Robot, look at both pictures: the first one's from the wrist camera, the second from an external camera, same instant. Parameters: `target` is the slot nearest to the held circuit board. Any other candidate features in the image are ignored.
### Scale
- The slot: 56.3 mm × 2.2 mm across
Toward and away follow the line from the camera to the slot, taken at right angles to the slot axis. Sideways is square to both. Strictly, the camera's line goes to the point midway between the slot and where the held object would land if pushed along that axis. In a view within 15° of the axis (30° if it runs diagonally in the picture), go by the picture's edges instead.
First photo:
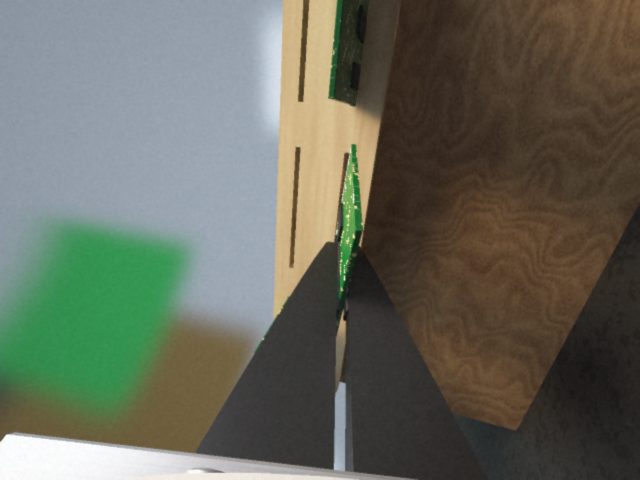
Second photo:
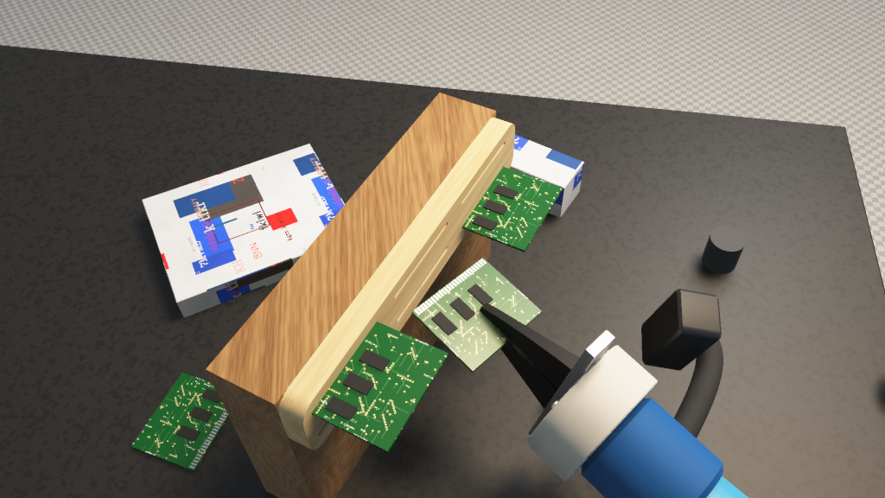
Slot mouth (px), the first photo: (339, 220)
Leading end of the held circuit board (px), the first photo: (341, 213)
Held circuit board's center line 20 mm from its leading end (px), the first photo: (340, 248)
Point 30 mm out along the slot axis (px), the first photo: (323, 247)
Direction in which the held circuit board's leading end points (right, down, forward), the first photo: [0.07, -0.64, 0.77]
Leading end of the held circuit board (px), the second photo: (448, 284)
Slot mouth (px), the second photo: (423, 282)
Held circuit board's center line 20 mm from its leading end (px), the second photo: (474, 308)
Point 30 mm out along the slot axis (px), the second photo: (473, 303)
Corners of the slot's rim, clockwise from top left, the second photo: (448, 246), (448, 248), (397, 321), (397, 319)
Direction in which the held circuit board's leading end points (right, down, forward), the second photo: [-0.70, -0.64, 0.31]
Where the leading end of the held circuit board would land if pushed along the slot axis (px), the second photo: (429, 276)
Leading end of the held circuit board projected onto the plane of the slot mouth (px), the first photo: (345, 206)
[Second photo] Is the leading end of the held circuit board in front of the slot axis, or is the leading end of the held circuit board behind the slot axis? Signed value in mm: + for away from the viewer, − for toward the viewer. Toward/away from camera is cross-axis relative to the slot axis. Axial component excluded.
5.5
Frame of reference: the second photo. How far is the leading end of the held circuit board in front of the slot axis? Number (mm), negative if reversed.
-5.5
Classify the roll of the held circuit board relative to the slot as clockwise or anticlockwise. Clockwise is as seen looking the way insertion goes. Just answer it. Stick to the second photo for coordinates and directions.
Clockwise
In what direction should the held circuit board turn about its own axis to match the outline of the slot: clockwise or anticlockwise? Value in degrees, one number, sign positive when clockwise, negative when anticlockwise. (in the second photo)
-3
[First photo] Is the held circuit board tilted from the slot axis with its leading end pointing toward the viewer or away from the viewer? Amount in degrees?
Toward, 11 deg
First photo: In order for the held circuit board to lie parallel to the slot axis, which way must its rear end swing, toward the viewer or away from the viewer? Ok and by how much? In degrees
Toward, 11 deg
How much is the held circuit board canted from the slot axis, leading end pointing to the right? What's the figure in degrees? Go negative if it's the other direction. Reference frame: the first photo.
-17
